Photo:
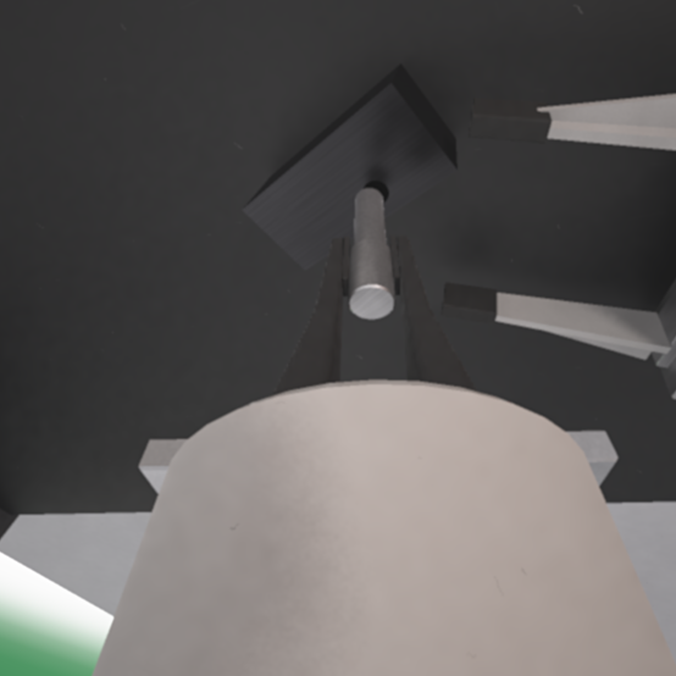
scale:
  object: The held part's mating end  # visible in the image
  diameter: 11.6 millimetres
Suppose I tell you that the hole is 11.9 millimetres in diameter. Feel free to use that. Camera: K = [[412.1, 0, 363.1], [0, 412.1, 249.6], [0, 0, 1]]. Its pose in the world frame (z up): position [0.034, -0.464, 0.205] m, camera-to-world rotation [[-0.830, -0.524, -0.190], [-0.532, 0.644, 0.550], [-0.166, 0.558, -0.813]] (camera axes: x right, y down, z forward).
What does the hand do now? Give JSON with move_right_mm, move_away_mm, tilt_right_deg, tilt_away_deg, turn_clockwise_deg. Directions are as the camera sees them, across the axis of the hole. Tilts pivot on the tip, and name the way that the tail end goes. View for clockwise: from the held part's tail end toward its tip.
{"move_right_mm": 1.8, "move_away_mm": 1.8, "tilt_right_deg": -10, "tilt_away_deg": 0, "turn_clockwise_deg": 0}

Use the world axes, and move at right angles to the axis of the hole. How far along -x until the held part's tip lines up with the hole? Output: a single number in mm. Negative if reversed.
2.3

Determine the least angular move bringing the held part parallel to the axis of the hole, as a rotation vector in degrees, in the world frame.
[-3, 9, 0]

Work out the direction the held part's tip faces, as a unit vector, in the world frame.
[0.16, 0.06, -0.98]

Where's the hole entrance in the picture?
(375, 192)

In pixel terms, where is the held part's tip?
(369, 200)

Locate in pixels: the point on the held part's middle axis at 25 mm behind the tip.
(369, 234)

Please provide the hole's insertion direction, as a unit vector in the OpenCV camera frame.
[0.17, -0.56, 0.81]

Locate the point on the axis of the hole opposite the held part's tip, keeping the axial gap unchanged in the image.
(371, 205)
